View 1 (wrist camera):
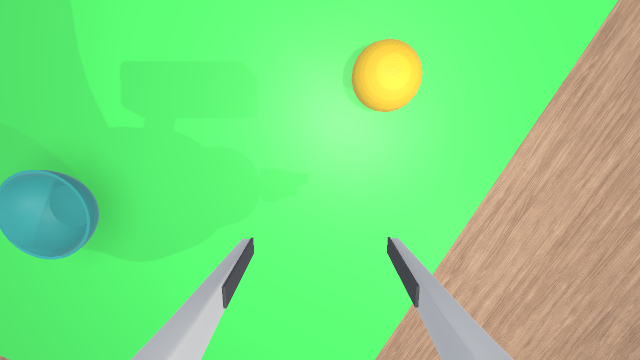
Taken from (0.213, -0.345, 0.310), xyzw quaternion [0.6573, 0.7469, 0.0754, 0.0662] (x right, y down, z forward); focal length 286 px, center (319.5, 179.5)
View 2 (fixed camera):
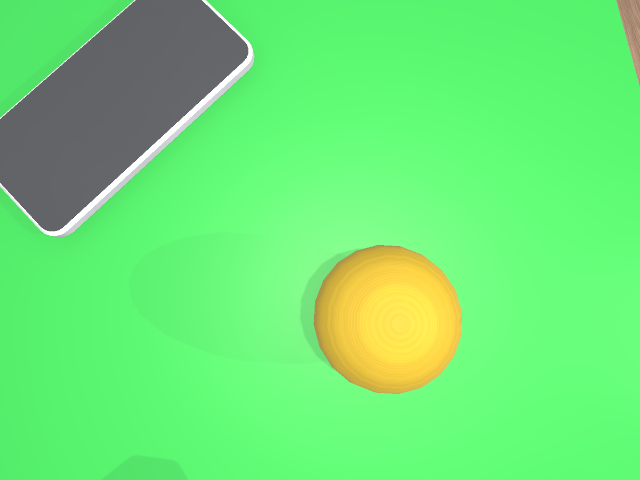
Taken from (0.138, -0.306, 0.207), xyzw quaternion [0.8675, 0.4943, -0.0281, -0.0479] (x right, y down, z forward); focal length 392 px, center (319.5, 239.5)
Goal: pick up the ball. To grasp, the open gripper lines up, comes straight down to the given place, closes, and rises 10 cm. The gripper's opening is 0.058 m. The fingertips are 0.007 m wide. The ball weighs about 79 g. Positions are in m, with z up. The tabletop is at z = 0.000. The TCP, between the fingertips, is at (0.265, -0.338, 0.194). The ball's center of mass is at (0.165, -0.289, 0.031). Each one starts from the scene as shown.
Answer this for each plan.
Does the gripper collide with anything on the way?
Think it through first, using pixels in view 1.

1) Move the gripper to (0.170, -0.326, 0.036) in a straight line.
Path of the gripper's tip: (320, 245) to (346, 76)
Height above the table: 0.194 m to 0.036 m
After 0.158 m, a finger hits the ball at (383, 85).
Answer: Yes

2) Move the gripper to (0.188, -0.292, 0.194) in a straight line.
Path of the gripper's tip: (320, 245) to (463, 73)
Height above the table: 0.194 m to 0.194 m
Nothing is in the way.
Answer: No

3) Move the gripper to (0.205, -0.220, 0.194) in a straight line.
Path of the gripper's tip: (320, 245) to (627, 140)
Height above the table: 0.194 m to 0.194 m
Nothing is in the way.
Answer: No
